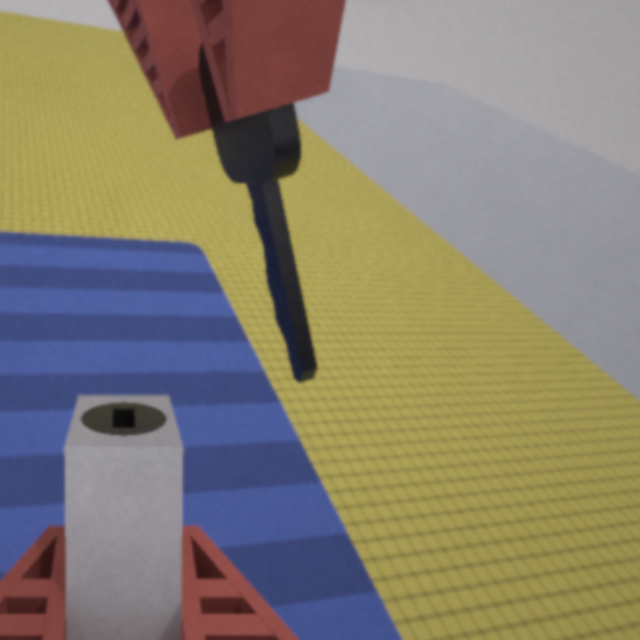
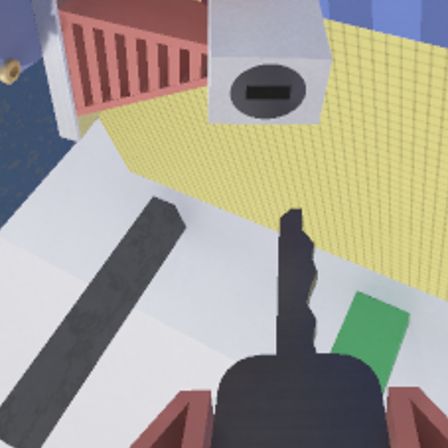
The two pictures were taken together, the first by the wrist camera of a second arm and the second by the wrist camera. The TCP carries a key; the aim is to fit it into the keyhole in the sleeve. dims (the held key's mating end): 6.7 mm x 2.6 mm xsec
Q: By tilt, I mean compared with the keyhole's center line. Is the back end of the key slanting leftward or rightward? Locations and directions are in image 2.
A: It slants leftward.

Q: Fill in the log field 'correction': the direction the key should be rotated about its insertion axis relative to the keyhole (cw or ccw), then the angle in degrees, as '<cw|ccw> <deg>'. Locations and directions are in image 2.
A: cw 7

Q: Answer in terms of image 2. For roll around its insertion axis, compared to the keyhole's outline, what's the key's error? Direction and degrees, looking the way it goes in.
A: Counterclockwise 7°

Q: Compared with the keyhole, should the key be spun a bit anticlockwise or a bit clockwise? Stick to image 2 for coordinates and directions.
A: clockwise

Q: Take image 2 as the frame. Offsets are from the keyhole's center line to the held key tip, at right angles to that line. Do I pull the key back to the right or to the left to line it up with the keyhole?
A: left

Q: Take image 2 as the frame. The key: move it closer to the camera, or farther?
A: Closer

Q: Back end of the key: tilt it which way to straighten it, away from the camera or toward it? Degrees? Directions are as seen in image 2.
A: Away from the camera, 17°

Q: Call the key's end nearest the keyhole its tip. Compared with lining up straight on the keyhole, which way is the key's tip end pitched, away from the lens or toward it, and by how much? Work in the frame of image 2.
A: Away from the lens, 17°

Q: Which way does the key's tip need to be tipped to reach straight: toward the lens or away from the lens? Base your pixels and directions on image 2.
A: Toward the lens, by 17°.
